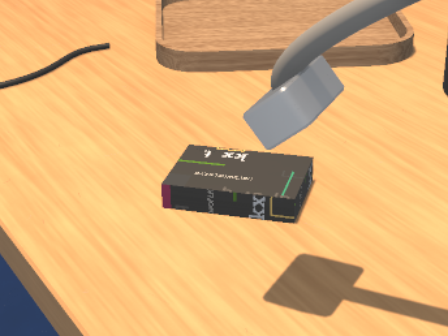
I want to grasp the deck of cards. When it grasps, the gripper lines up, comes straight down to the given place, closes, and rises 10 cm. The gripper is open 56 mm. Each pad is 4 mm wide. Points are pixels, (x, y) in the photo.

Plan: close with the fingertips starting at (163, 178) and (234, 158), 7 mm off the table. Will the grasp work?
No
